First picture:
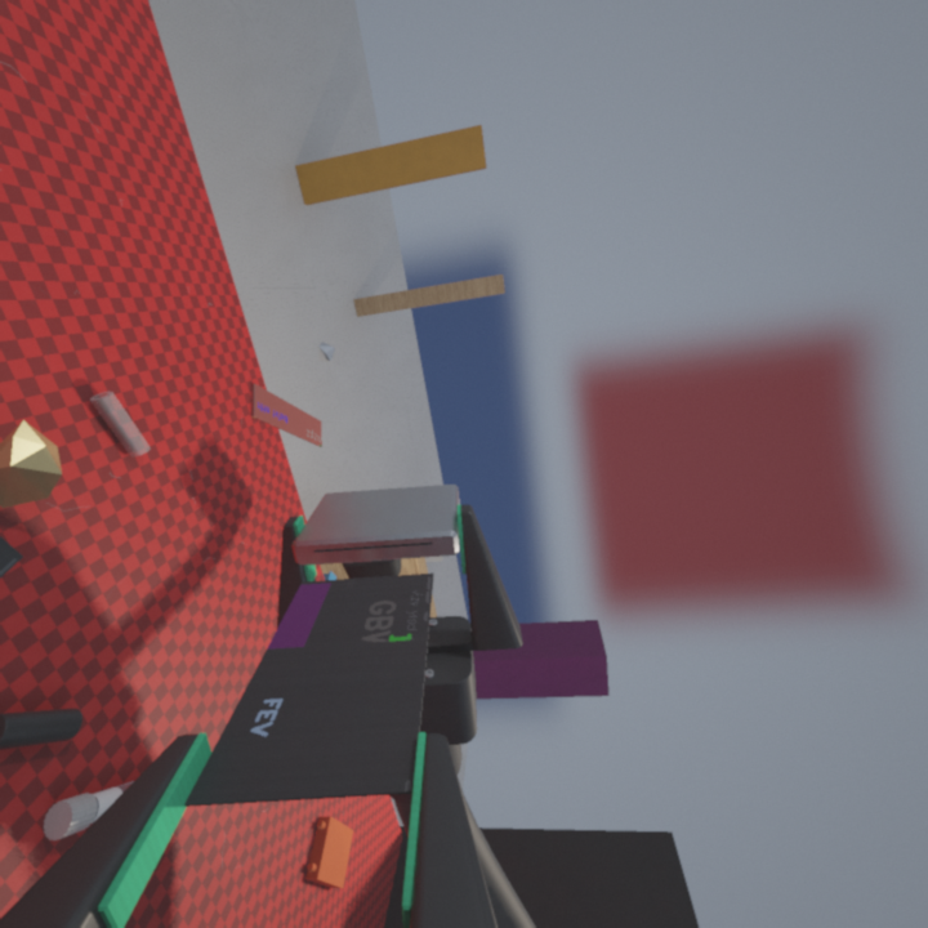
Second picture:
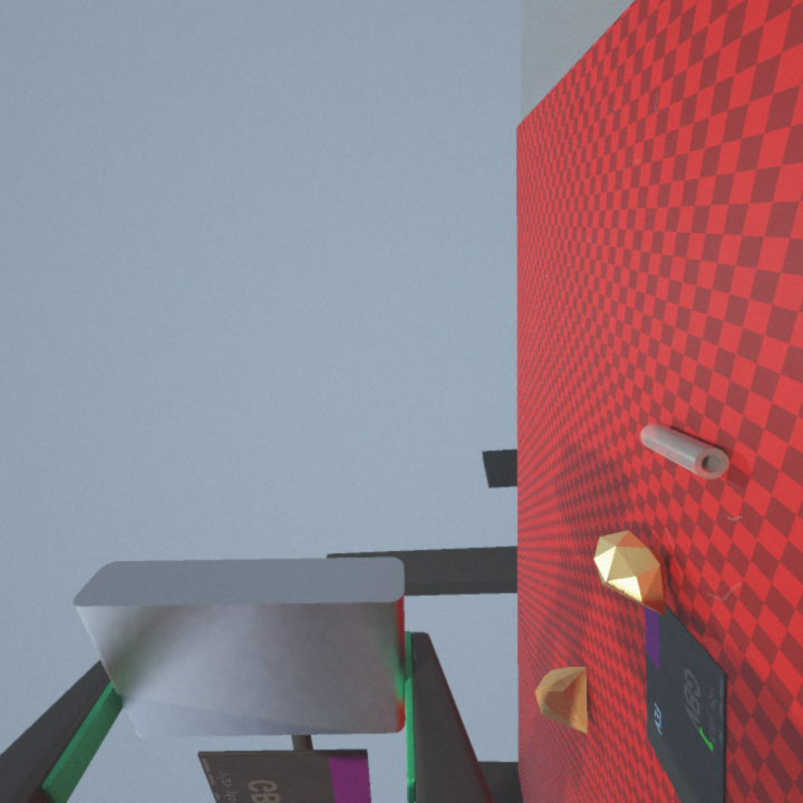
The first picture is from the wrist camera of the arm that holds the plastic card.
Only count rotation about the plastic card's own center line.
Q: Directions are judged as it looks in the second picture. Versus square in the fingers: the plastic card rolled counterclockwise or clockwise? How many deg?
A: Clockwise, 5°

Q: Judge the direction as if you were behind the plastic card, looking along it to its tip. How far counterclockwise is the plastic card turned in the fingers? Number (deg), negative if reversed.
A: +5

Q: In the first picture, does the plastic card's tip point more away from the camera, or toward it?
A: Away

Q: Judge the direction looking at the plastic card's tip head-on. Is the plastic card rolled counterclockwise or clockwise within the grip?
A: Clockwise
